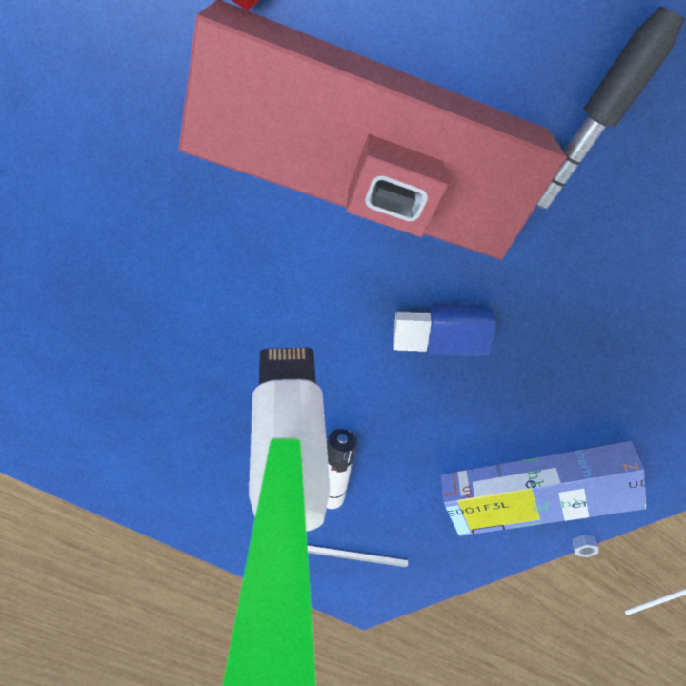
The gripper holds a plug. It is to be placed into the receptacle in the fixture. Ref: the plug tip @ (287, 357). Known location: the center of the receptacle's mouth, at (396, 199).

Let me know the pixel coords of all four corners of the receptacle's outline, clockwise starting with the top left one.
(377, 177), (425, 194), (413, 219), (367, 203)

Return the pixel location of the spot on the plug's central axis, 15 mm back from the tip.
(288, 406)

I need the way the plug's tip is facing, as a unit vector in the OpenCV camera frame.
[-0.09, -0.70, 0.71]

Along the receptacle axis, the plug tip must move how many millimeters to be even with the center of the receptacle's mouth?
36 mm

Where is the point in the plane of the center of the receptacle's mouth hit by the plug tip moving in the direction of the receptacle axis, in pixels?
(303, 275)

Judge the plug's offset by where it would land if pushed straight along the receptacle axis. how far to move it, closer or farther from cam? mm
closer, 27 mm

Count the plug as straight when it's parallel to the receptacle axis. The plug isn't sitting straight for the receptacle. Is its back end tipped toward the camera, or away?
Away

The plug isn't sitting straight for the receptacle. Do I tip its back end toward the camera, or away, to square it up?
Toward

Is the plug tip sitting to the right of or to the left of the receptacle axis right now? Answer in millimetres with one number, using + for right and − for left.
-24

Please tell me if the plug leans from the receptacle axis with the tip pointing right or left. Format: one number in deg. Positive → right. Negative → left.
-9

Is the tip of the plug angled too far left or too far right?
Too far left

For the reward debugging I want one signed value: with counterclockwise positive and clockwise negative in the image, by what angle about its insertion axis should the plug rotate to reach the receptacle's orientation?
-16°
